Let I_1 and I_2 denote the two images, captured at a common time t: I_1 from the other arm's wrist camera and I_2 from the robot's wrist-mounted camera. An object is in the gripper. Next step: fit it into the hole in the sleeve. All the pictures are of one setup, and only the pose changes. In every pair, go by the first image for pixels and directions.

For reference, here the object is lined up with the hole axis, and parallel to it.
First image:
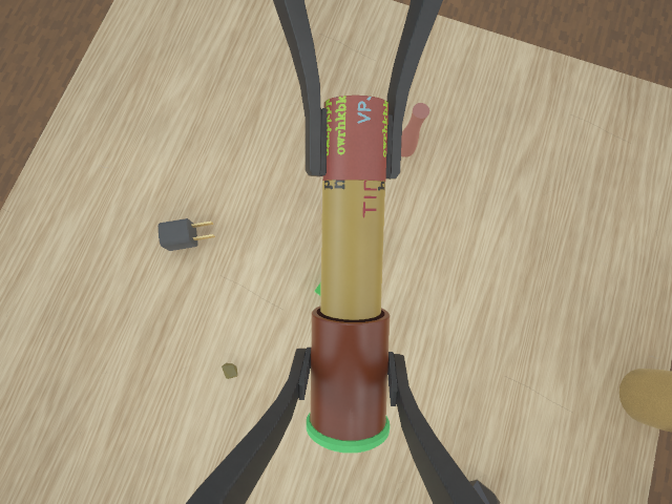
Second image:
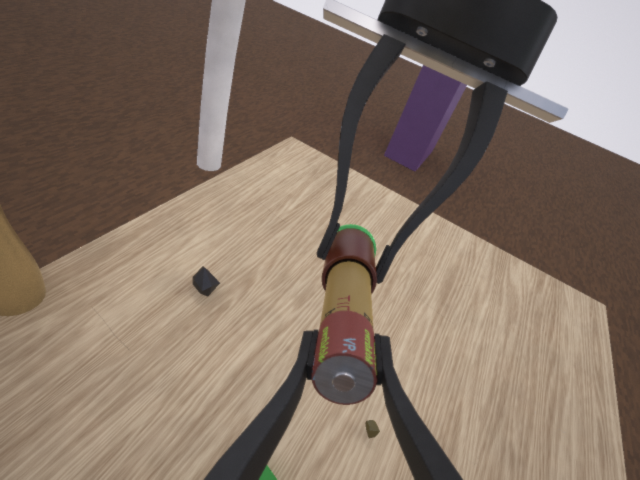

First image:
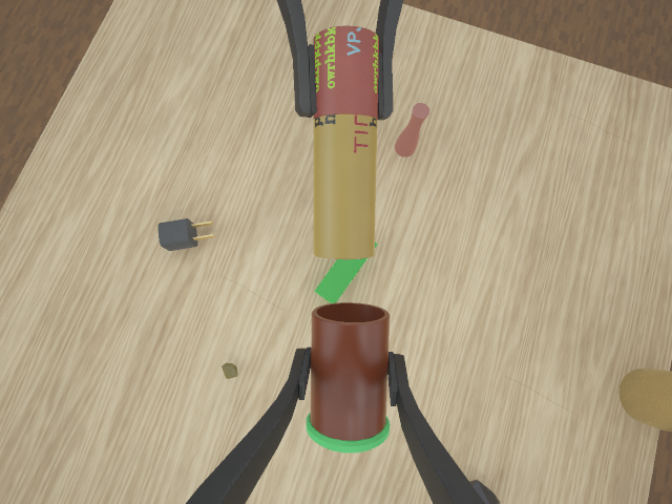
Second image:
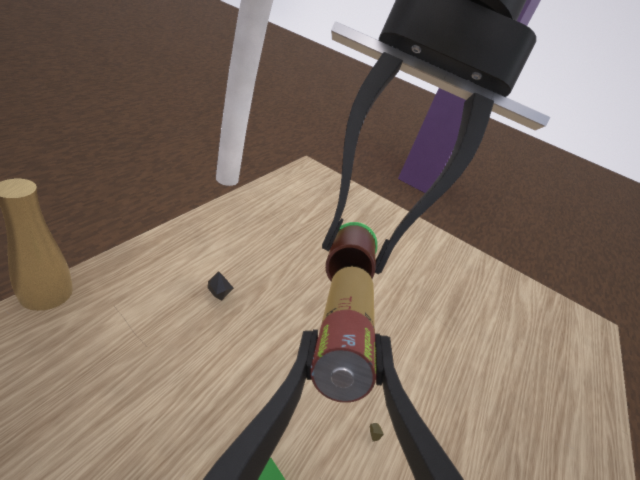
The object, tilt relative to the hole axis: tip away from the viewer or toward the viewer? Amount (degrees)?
0 degrees
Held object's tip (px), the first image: (343, 255)
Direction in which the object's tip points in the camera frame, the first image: [-0.01, 0.99, 0.14]

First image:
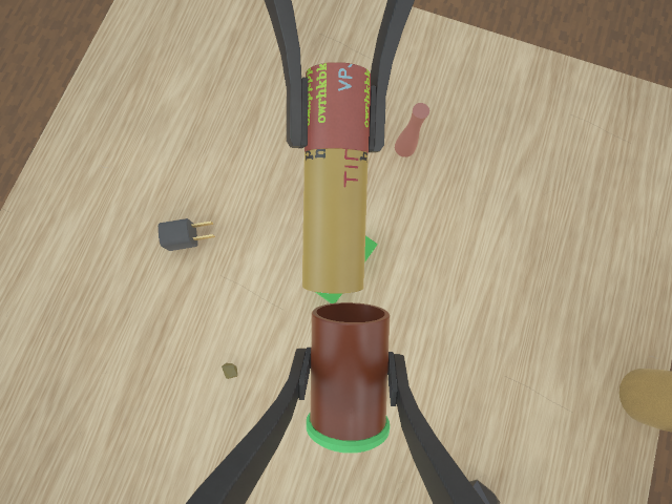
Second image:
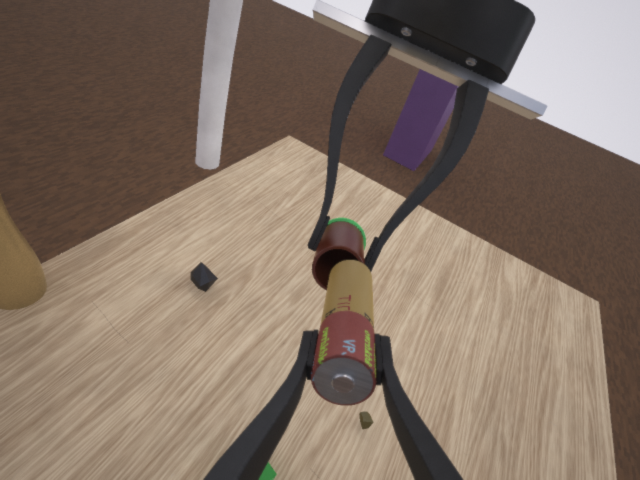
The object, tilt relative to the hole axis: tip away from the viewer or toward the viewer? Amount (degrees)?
Toward, 2 degrees
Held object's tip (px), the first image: (332, 287)
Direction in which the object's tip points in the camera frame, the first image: [-0.02, 0.99, 0.11]

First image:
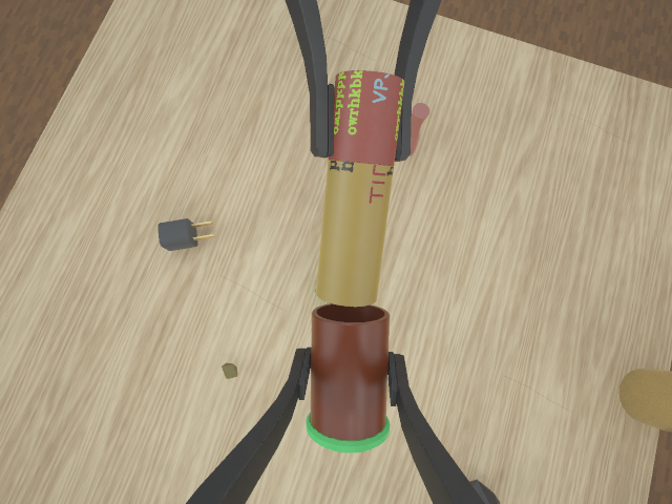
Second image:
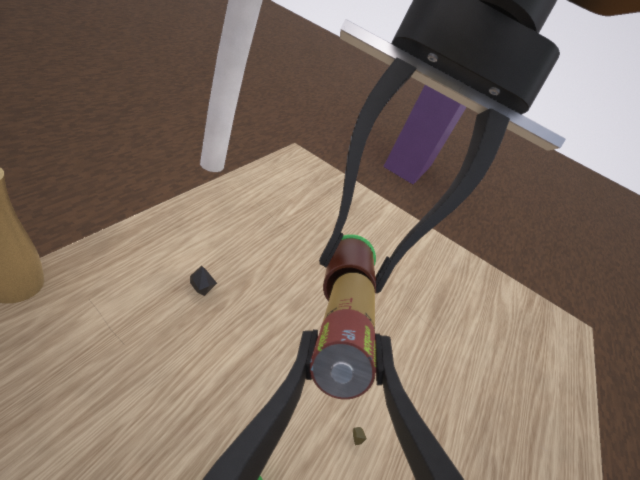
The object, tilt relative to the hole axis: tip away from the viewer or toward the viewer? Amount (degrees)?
Away, 5 degrees
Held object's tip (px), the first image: (346, 296)
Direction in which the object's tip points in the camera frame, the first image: [-0.10, 0.97, 0.22]

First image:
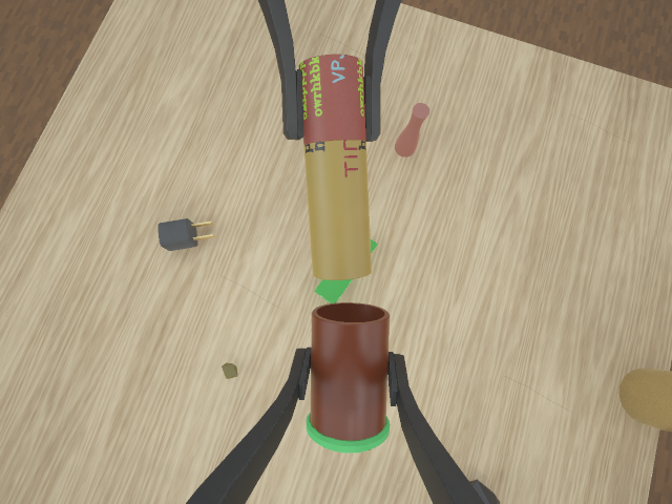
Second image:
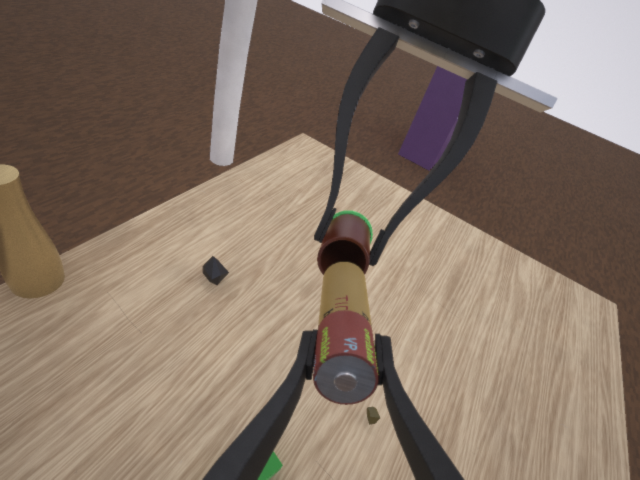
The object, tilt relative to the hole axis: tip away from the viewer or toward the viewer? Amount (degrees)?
Away, 2 degrees
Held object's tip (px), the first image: (342, 273)
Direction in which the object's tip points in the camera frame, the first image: [0.06, 0.98, 0.17]
